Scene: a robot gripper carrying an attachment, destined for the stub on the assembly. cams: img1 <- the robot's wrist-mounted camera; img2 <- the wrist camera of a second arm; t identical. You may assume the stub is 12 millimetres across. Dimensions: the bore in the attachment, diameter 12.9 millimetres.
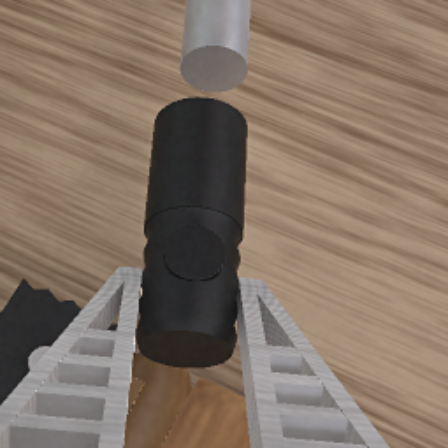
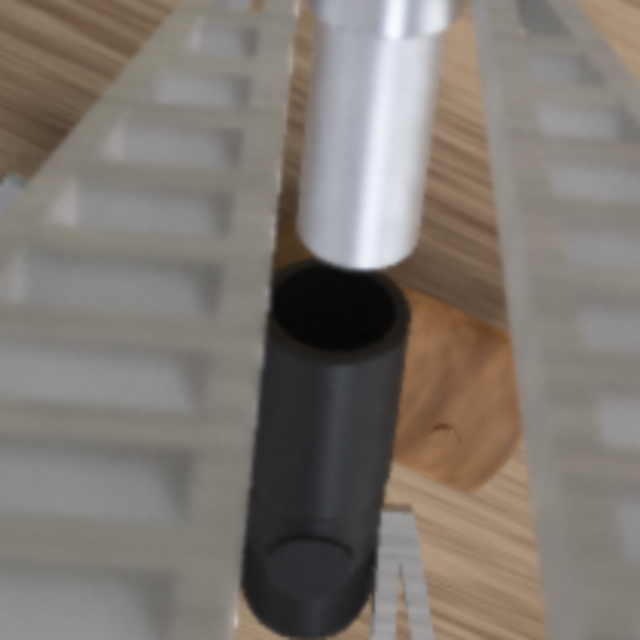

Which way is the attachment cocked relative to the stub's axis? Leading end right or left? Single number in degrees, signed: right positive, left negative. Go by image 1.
0
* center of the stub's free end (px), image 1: (213, 69)
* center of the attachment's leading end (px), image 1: (200, 126)
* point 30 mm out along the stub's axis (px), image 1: (204, 213)
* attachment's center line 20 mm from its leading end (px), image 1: (193, 225)
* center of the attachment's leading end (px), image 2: (333, 306)
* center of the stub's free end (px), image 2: (357, 228)
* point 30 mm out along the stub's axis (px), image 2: (334, 449)
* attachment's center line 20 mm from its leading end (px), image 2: (319, 448)
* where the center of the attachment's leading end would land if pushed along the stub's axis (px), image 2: (342, 217)
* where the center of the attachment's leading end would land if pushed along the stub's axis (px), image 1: (204, 74)
